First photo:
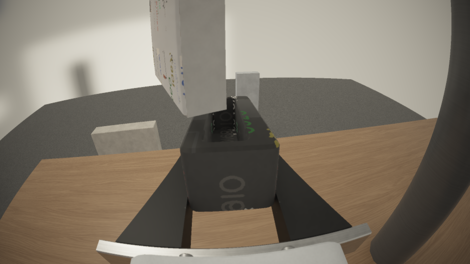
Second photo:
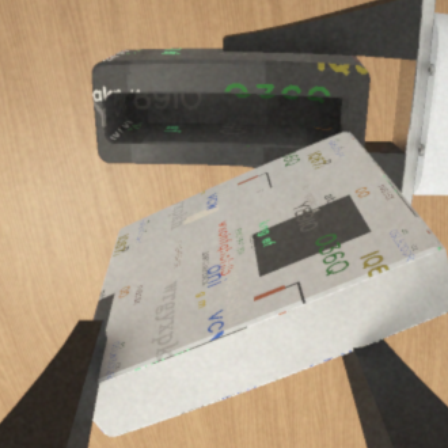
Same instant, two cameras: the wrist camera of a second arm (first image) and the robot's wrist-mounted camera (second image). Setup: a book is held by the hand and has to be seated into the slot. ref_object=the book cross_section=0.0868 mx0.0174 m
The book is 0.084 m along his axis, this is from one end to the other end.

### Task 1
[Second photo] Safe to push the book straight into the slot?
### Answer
No. Tilt the book's rear end 8° left and 3° away from the camera, pivoting on its leading end. Roll it 24° clockwise, as seen from its rear end. Shift the book 13.5 mm left and 21.1 mm towards the camera. Then slide it straight in.
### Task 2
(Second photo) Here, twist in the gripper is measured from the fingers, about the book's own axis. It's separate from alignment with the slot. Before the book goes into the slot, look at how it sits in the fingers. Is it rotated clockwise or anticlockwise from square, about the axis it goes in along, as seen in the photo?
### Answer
It's rotated anticlockwise from square.
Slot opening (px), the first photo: [223, 111]
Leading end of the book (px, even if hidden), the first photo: [179, 86]
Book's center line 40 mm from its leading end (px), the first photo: [174, 13]
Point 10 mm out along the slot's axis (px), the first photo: [223, 95]
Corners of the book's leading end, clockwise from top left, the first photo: [155, 75], [176, 71], [227, 108], [186, 117]
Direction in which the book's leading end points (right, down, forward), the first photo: [0.00, 0.87, 0.49]
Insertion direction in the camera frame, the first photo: [0.02, 0.93, 0.36]
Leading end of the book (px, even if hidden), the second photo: [239, 200]
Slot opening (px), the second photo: [224, 118]
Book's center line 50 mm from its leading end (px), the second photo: [249, 274]
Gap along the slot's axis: 17.9 mm
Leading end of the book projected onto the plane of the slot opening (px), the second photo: [243, 182]
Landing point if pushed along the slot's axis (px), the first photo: [182, 117]
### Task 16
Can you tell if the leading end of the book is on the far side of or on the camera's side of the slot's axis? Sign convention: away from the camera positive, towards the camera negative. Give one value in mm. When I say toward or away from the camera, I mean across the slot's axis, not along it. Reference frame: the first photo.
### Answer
-4.8
